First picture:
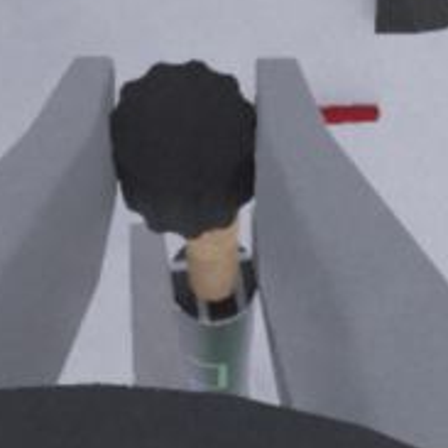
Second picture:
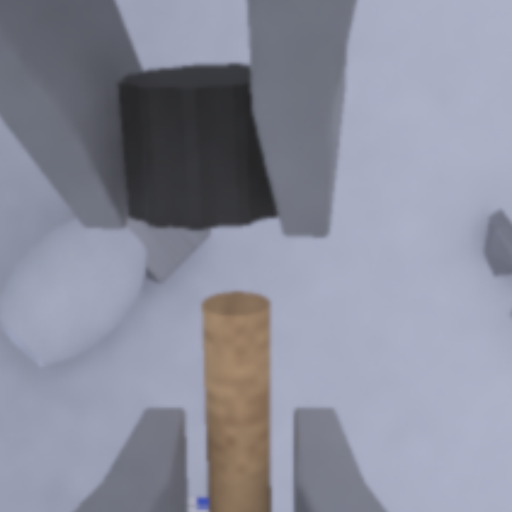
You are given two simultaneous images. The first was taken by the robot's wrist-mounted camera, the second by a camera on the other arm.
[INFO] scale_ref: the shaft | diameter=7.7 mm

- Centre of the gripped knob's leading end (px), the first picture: (188, 174)
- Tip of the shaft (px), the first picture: (211, 205)
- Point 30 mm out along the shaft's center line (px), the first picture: (209, 108)
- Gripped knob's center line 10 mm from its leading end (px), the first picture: (183, 139)
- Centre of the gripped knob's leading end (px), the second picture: (208, 208)
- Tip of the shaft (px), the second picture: (236, 303)
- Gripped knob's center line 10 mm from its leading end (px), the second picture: (204, 113)
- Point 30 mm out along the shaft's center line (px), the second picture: (230, 20)
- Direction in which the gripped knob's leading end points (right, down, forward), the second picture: [0.05, 0.90, 0.43]
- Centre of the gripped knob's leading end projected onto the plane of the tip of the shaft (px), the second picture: (211, 301)
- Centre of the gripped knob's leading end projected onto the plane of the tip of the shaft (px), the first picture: (190, 205)
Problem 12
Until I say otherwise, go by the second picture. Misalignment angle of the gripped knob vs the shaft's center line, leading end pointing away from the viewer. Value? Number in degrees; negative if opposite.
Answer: -2
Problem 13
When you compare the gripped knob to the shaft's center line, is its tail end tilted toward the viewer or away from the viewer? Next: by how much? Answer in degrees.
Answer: Away, 2 deg
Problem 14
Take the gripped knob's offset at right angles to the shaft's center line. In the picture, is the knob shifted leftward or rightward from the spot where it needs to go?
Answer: It's shifted leftward.
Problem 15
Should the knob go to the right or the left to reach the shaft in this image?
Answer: The right
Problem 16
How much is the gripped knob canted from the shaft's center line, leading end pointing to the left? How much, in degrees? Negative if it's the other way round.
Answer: -1
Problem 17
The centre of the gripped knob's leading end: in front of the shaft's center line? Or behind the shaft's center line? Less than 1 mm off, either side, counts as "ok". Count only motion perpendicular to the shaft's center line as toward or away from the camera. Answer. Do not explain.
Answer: ok
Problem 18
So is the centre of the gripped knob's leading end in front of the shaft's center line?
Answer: No
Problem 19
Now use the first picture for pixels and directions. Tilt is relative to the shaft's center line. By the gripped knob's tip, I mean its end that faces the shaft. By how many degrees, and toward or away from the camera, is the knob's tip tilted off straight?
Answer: 2 degrees, toward the camera.
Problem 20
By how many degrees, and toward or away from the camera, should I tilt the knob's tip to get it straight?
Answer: 2 degrees, away from the camera.
